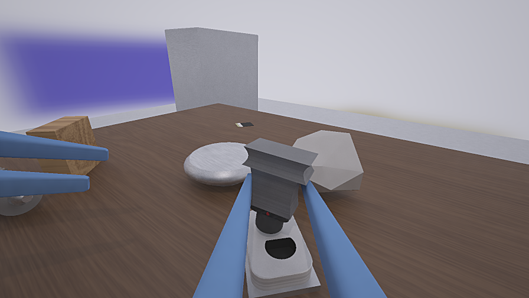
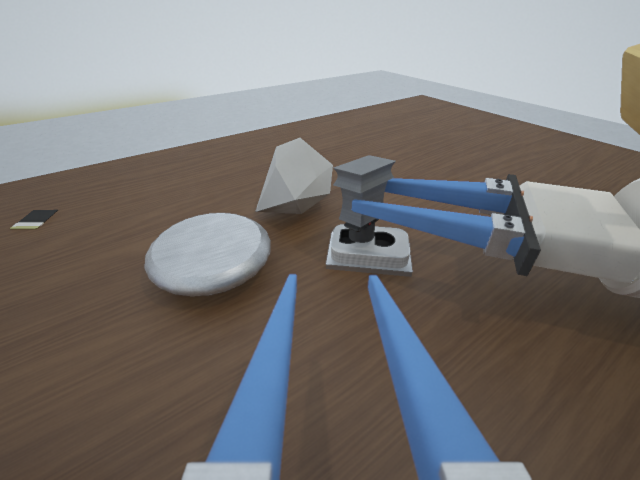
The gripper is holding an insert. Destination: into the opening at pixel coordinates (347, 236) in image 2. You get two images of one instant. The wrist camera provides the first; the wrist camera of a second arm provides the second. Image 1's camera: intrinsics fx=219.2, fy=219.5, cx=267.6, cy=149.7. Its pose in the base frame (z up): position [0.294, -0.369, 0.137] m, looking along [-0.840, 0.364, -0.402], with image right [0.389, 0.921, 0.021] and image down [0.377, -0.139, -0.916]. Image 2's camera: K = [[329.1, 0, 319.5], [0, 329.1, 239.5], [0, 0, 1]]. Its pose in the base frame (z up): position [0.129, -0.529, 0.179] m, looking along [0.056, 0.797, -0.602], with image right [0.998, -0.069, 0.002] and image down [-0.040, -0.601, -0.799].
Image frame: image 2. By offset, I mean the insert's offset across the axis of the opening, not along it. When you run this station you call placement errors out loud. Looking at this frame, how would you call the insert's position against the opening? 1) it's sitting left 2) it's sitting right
2
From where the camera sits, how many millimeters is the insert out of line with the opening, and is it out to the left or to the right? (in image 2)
11.4 mm, to the right
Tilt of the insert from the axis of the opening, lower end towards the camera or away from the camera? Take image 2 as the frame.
Towards
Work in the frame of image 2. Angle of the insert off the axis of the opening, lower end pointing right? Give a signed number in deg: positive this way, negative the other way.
2
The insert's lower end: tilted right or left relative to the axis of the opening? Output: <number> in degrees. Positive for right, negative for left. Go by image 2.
2
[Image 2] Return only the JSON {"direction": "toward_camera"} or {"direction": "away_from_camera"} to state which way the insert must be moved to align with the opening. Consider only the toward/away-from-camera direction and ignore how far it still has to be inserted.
{"direction": "away_from_camera"}
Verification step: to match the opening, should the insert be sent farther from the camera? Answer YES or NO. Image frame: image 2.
YES
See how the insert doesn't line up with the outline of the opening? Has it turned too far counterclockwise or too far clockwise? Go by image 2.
clockwise
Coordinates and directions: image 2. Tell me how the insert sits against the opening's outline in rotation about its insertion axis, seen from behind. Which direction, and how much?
Clockwise, 35 degrees
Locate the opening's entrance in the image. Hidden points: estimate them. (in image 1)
(271, 217)
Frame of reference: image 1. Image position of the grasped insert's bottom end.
(268, 224)
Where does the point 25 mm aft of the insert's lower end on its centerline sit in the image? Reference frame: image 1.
(273, 195)
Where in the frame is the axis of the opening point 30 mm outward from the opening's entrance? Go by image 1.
(272, 185)
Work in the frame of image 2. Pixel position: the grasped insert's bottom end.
(361, 236)
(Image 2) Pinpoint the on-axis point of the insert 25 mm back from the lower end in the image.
(362, 208)
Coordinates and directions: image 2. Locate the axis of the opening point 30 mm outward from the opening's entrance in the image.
(349, 205)
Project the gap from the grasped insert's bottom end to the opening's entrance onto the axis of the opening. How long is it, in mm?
3.8 mm
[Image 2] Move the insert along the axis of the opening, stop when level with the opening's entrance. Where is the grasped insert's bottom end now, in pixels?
(360, 240)
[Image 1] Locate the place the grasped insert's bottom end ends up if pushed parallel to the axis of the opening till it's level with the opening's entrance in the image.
(268, 228)
